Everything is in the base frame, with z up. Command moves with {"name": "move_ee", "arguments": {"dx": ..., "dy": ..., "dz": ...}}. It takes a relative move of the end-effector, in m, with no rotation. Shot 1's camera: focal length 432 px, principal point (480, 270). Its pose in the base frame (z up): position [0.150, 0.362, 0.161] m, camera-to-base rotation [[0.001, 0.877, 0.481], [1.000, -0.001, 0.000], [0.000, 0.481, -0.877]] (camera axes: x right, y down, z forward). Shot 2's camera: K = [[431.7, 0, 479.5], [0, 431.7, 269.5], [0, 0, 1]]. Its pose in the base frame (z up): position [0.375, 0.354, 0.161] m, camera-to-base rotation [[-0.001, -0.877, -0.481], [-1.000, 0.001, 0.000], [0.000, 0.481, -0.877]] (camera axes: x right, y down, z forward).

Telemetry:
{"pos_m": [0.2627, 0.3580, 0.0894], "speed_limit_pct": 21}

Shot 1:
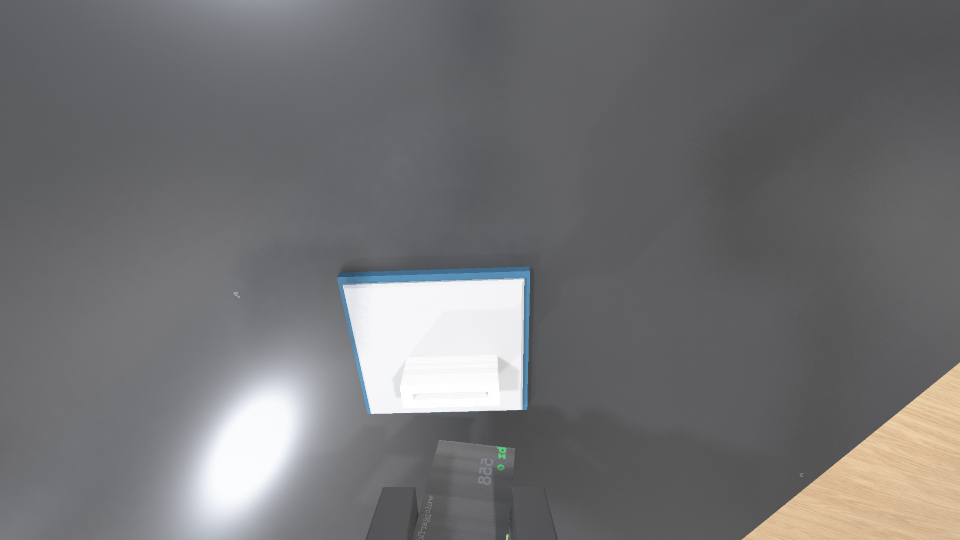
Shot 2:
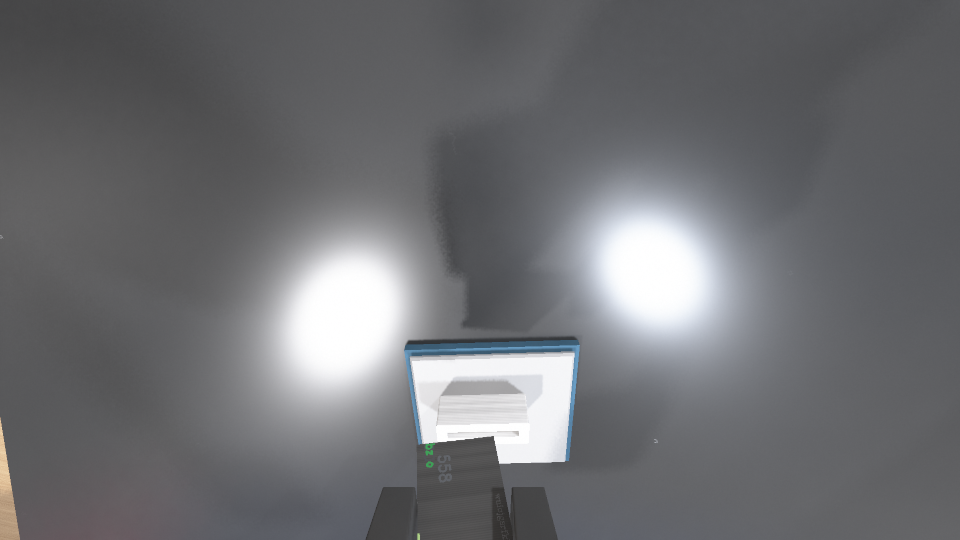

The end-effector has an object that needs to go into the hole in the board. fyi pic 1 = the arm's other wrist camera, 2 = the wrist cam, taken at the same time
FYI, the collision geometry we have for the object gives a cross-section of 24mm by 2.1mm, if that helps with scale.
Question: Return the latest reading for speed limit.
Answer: 21%
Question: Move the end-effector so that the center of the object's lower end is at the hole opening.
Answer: {"name": "move_ee", "arguments": {"dx": -0.0100, "dy": -0.0086, "dz": -0.0114}}
